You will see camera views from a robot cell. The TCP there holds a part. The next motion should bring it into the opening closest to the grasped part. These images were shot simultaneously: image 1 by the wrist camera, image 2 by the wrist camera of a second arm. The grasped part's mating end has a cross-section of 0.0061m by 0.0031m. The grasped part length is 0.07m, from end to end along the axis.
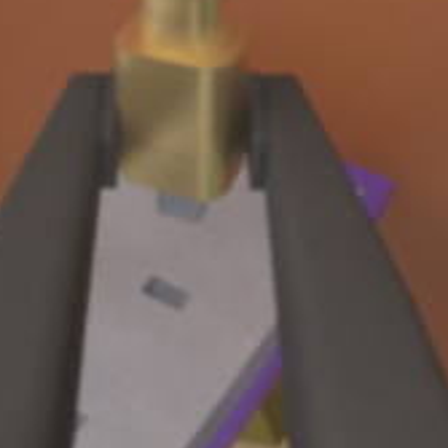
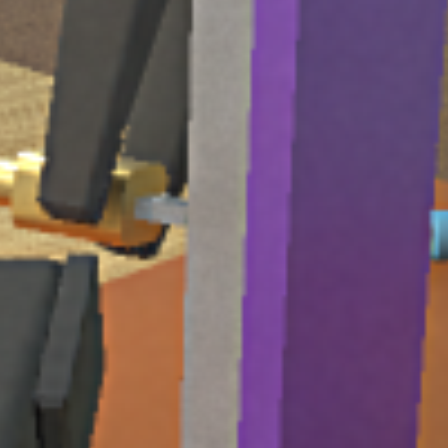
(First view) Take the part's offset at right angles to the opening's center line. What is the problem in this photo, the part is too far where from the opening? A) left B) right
B
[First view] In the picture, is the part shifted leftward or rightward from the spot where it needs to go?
It's shifted rightward.
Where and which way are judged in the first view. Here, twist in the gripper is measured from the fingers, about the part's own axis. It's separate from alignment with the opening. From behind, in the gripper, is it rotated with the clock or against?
with
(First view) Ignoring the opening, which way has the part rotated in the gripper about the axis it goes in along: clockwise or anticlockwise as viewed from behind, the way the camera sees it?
clockwise
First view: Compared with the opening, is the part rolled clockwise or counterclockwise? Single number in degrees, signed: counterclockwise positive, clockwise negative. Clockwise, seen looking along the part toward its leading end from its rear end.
9
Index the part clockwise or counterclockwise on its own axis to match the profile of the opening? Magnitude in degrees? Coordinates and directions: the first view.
Clockwise, 9°
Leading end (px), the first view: [182, 212]
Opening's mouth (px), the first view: [166, 291]
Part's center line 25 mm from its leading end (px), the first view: [183, 51]
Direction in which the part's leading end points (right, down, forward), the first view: [-0.01, 0.85, 0.53]
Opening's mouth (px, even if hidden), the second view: [291, 237]
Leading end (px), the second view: [193, 214]
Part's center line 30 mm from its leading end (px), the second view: [21, 184]
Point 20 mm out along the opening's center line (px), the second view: [171, 215]
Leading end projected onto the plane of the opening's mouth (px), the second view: [296, 233]
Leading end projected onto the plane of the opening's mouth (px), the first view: [177, 297]
